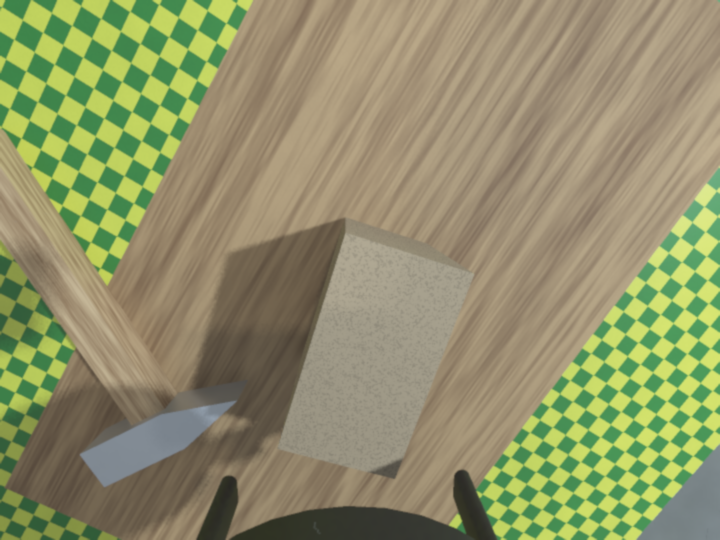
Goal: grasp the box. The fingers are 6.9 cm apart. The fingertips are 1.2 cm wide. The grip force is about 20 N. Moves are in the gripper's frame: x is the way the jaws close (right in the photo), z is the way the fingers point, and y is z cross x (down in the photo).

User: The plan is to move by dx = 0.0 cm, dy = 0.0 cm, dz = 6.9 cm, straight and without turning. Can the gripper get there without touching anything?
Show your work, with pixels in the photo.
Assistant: Path of the gripper's tip: [346, 486] to [346, 382]
Height above the table: 9.0 cm to 2.1 cm
After 6.0 cm, the body of the gripper hits the box at [409, 439].
Answer: No.

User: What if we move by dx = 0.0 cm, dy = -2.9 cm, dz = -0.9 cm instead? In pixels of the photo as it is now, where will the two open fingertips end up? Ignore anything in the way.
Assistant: [224, 423] and [465, 418]

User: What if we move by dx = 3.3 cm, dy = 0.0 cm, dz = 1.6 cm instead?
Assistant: [341, 454] and [528, 449]
